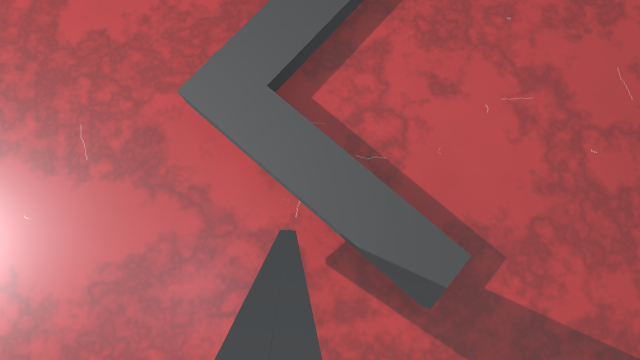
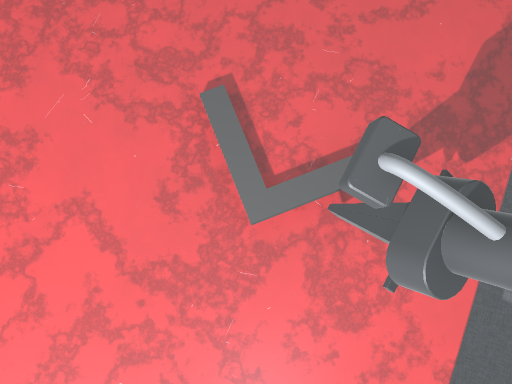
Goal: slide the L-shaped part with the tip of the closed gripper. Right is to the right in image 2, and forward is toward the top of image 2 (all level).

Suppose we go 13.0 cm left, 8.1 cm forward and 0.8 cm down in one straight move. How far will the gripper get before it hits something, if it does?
About 2.4 cm
